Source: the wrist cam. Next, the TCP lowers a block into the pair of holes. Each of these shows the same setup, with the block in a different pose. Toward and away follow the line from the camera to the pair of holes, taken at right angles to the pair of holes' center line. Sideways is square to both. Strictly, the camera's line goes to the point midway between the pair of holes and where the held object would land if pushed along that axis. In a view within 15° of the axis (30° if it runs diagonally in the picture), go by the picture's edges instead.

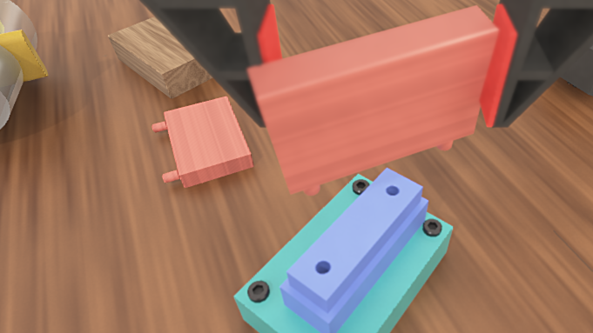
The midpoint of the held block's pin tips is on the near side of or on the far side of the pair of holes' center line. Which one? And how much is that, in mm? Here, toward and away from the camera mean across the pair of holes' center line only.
3 mm to the near side
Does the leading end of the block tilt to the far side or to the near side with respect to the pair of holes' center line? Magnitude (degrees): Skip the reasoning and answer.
8° to the far side
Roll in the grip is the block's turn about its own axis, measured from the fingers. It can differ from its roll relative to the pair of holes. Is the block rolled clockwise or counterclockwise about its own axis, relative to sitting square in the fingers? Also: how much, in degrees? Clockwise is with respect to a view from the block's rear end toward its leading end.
21° counterclockwise
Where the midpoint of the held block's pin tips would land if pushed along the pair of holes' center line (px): (375, 235)
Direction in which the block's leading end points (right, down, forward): [0.04, 0.58, 0.81]

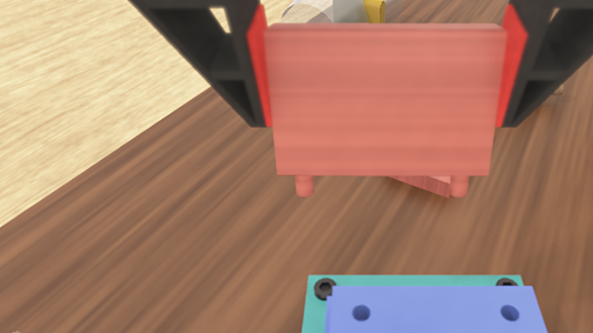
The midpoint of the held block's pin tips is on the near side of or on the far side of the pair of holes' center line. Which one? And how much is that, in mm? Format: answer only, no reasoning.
14 mm to the far side
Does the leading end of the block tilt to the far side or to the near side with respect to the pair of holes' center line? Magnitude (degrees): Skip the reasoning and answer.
15° to the near side
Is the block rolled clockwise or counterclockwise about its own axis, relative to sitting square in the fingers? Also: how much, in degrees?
0°
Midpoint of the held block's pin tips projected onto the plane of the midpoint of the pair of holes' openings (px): (379, 256)
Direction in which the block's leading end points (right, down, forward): [0.00, 0.91, 0.42]

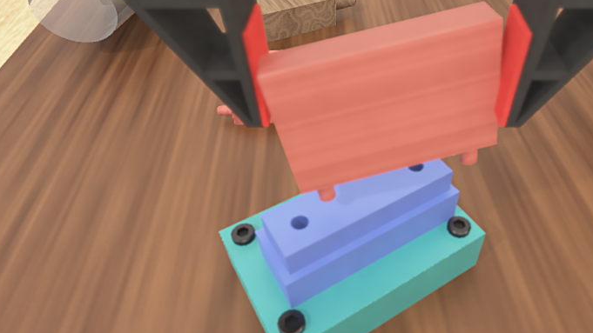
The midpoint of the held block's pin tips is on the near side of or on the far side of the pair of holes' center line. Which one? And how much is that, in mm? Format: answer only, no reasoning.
2 mm to the near side
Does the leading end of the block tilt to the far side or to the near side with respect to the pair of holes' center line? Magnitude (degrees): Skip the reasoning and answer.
2° to the near side
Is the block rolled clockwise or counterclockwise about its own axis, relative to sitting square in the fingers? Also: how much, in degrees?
12° counterclockwise
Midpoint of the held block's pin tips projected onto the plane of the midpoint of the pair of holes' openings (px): (397, 198)
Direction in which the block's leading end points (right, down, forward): [0.16, 0.73, 0.66]

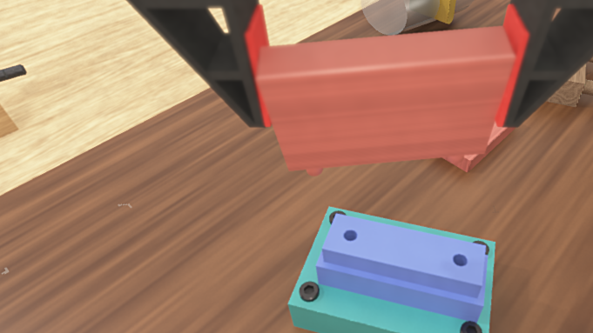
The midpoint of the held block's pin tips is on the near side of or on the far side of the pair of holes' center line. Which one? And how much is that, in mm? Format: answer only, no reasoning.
2 mm to the near side
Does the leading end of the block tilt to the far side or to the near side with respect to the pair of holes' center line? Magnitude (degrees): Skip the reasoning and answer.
12° to the far side
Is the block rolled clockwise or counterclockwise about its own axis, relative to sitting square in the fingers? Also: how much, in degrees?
5° counterclockwise
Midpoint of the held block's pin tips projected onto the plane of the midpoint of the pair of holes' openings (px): (381, 250)
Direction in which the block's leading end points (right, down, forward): [0.04, 0.55, 0.83]

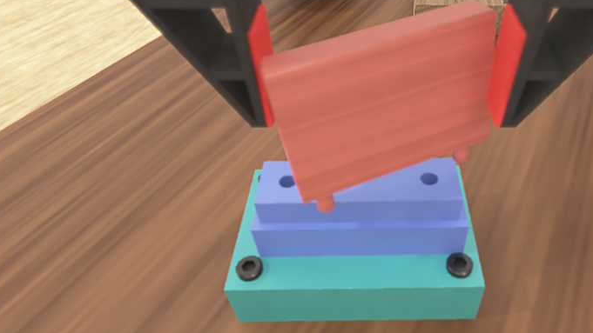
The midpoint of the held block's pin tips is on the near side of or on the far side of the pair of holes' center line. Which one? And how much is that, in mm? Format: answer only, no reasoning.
3 mm to the near side
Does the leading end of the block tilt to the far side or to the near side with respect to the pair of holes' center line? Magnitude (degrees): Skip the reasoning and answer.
5° to the near side
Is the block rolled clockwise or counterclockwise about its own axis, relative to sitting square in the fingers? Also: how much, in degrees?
21° counterclockwise
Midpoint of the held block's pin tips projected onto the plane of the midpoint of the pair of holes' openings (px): (396, 188)
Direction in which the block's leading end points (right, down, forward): [0.13, 0.77, 0.62]

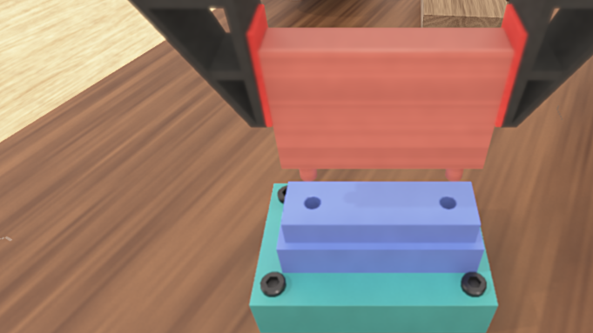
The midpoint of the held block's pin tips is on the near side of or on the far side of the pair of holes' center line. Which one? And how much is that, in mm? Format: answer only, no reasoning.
0 mm
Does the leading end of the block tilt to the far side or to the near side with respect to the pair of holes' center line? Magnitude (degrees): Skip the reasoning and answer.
0°
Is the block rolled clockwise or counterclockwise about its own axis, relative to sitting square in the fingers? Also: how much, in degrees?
0°
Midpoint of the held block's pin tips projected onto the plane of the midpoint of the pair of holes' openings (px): (380, 202)
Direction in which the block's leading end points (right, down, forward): [0.00, 0.71, 0.71]

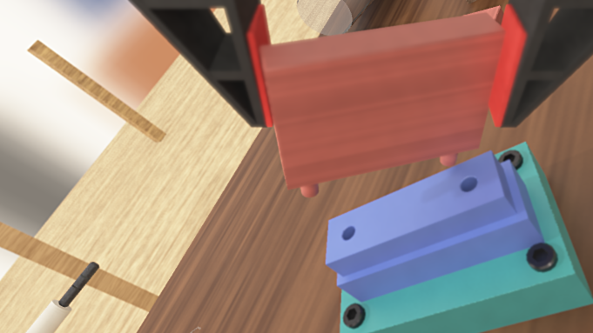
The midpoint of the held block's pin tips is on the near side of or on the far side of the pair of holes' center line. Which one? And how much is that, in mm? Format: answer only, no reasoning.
3 mm to the far side
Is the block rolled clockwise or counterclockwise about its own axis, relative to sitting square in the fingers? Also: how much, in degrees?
17° counterclockwise
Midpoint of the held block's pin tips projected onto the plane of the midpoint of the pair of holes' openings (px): (403, 199)
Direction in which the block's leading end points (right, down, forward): [0.00, 0.71, 0.71]

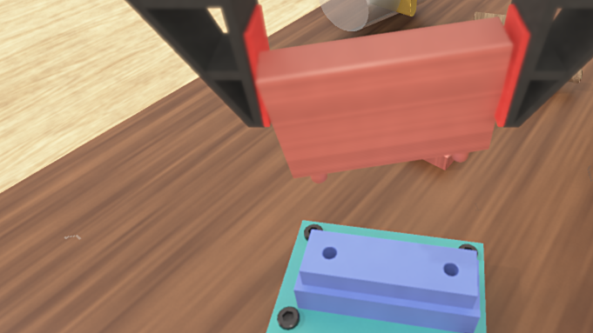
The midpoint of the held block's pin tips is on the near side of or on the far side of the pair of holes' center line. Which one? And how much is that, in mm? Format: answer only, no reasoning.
7 mm to the far side
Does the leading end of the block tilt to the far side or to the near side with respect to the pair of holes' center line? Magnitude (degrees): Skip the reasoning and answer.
9° to the far side
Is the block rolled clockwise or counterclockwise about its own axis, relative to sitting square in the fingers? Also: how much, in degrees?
7° counterclockwise
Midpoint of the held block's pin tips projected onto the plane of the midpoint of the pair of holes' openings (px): (386, 239)
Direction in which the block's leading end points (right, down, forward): [0.08, 0.59, 0.81]
